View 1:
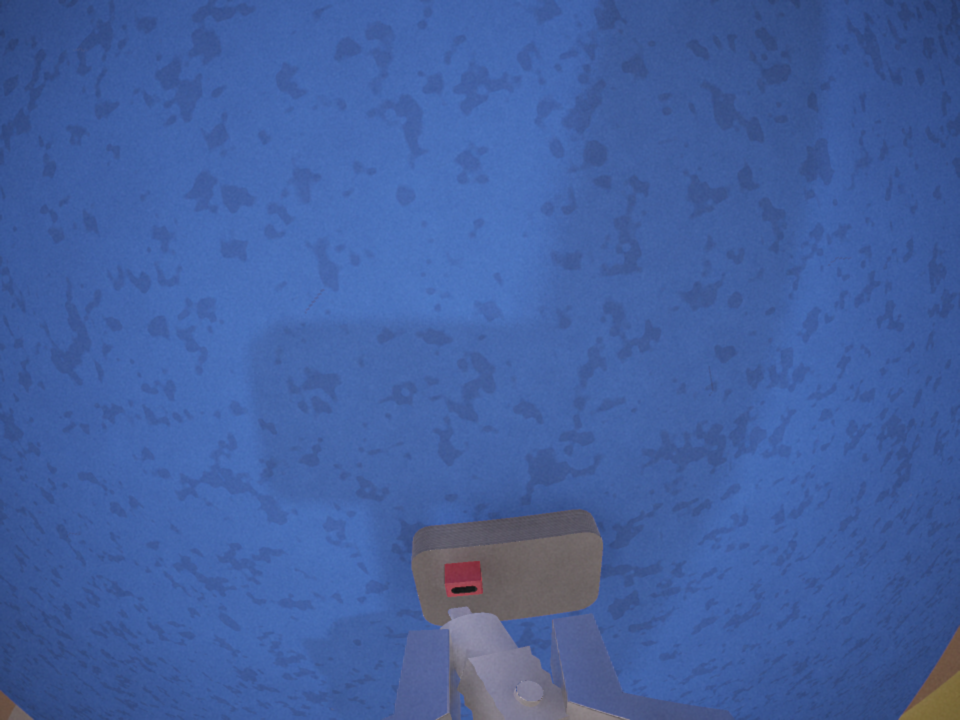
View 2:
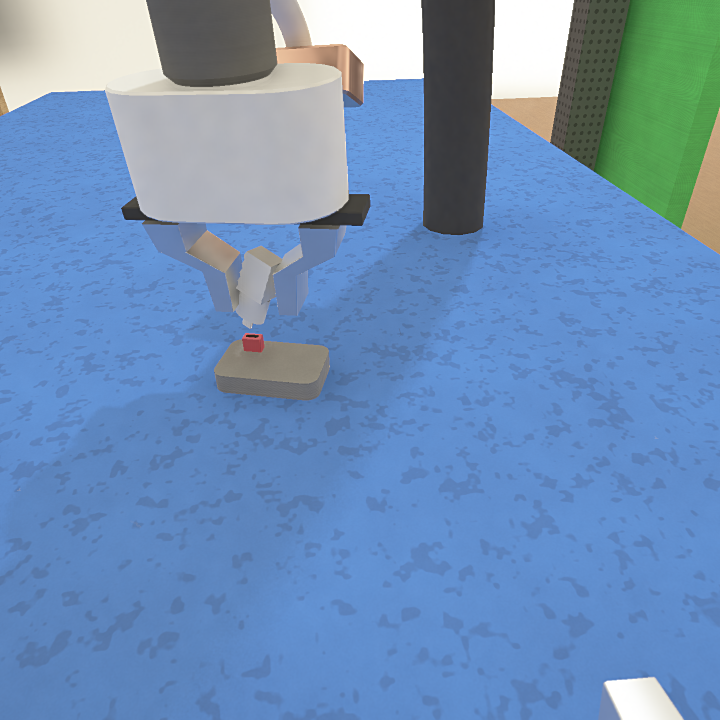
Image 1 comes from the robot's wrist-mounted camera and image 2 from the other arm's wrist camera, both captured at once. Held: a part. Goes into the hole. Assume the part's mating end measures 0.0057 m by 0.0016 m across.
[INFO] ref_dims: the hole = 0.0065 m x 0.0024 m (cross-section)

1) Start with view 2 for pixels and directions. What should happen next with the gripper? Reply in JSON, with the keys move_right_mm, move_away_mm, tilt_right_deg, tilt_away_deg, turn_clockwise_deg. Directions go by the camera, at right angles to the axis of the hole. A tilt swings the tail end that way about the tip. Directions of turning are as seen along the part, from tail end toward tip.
{"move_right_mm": 1.9, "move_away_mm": -0.2, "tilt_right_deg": -19, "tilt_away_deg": 9, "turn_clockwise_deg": -20}

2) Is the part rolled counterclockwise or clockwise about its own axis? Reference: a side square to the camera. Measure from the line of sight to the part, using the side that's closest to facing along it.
Clockwise

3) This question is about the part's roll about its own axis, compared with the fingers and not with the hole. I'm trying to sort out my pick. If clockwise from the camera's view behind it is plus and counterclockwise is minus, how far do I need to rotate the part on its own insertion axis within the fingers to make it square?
-20°

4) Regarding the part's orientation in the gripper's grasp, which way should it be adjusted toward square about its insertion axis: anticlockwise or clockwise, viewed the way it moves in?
Anticlockwise
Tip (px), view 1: (458, 609)
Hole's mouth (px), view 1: (464, 589)
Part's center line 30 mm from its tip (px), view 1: (512, 699)
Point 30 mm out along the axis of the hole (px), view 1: (469, 686)
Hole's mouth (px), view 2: (252, 336)
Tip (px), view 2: (246, 325)
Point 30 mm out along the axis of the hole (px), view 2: (244, 282)
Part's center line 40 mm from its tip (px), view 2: (265, 257)
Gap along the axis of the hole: 0.62 cm
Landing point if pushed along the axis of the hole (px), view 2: (248, 336)
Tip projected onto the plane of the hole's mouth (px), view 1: (457, 591)
